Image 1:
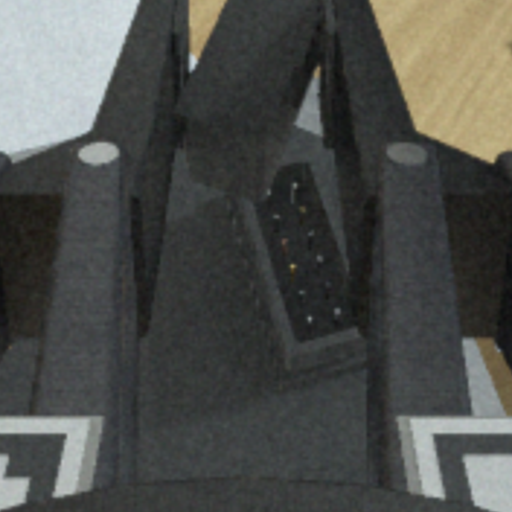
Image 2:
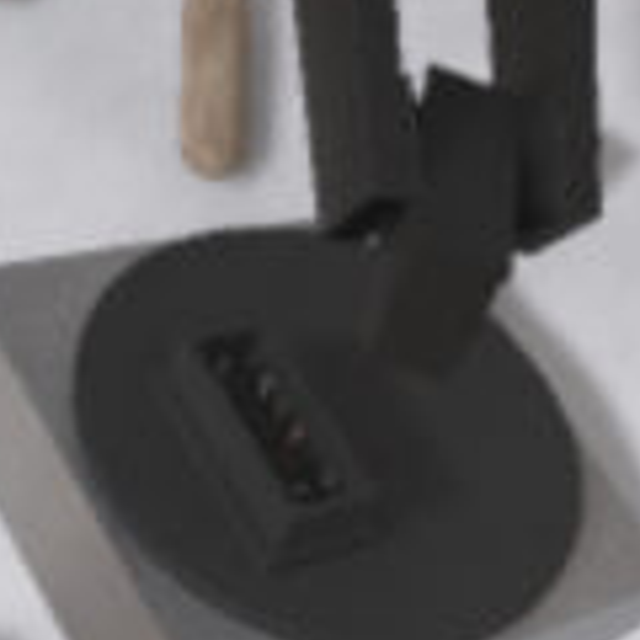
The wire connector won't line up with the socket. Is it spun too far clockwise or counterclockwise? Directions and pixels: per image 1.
It's spun 36° too far clockwise.

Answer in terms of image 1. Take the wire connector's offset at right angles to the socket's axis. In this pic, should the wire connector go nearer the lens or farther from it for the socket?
Nearer

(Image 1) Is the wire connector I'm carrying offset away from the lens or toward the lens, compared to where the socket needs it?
It's offset away from the lens.

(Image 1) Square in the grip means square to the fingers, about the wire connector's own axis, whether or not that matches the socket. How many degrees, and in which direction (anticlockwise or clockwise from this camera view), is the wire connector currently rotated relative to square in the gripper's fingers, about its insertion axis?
20°, clockwise

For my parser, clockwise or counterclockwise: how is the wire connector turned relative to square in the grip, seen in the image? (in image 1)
clockwise

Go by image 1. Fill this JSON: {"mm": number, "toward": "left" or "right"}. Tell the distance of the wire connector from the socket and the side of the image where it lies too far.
{"mm": 8.6, "toward": "left"}

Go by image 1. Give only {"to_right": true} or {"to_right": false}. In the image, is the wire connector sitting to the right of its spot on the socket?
{"to_right": false}
